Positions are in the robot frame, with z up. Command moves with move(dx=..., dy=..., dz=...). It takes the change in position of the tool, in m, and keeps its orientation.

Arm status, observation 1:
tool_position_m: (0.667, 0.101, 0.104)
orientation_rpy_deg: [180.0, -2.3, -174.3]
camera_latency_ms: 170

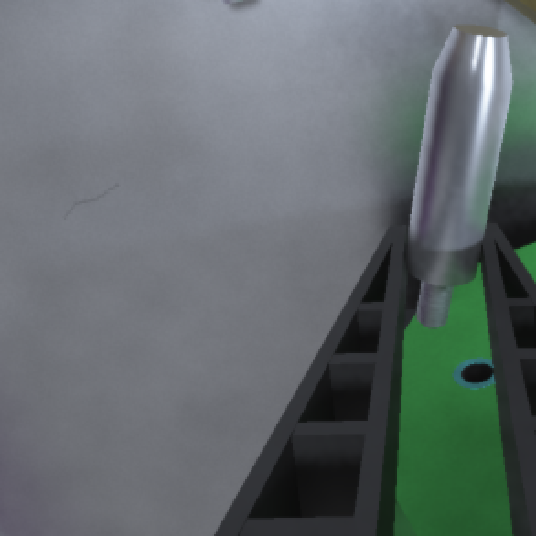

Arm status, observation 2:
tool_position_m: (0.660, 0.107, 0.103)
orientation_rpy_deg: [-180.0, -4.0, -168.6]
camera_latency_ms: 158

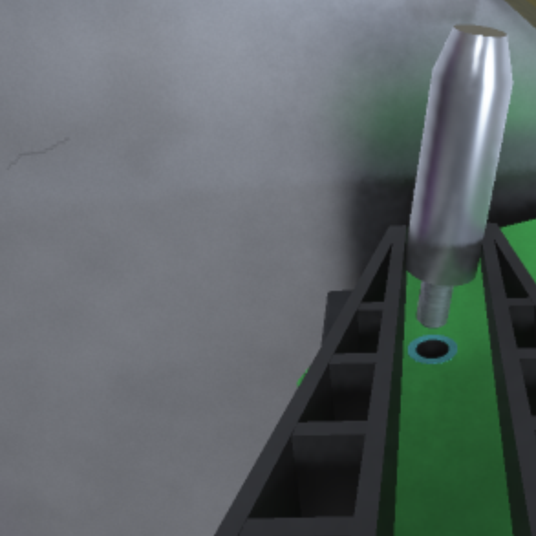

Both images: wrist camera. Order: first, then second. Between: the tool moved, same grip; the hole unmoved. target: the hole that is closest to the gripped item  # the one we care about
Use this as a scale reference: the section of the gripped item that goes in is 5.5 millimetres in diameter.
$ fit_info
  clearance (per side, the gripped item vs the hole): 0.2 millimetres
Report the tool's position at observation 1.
(0.667, 0.101, 0.104)

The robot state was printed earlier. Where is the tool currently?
(0.660, 0.107, 0.103)

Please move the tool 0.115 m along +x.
move(dx=0.115, dy=0.000, dz=0.000)
